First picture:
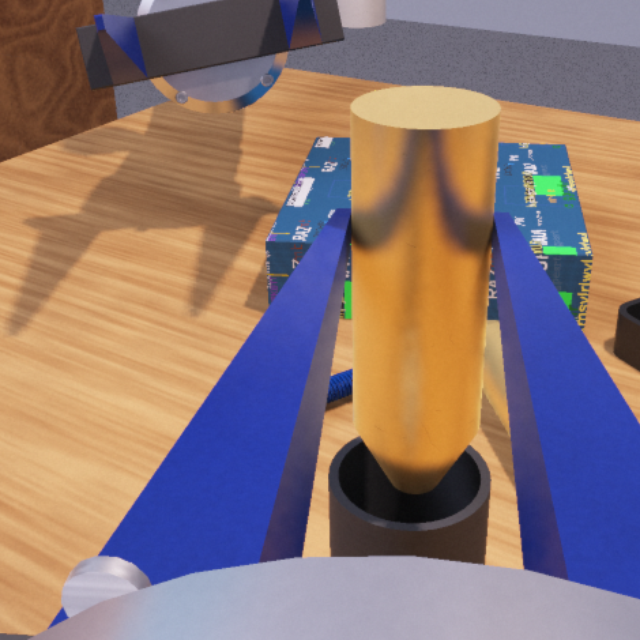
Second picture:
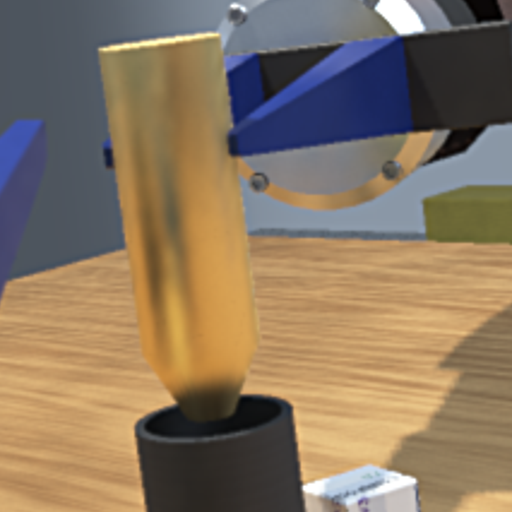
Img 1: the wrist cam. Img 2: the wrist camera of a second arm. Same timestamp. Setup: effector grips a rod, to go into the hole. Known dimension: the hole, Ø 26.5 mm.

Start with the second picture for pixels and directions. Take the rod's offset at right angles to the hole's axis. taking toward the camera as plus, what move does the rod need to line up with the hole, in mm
+1.5 mm
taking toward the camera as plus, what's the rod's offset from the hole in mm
-1.5 mm
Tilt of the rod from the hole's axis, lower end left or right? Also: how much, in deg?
0 deg
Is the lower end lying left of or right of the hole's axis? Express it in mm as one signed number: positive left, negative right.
+0.5
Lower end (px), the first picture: (414, 478)
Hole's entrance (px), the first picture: (409, 474)
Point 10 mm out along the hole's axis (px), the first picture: (410, 430)
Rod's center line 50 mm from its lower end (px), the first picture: (421, 231)
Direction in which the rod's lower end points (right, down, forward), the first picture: [0.01, 0.90, 0.44]
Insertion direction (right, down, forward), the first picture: [0.01, 0.90, 0.44]
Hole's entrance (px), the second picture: (213, 417)
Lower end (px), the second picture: (210, 414)
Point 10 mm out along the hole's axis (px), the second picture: (206, 365)
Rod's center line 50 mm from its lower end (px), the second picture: (174, 153)
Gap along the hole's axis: 0.2 mm
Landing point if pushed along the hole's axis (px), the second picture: (210, 415)
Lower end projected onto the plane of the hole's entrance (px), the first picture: (414, 478)
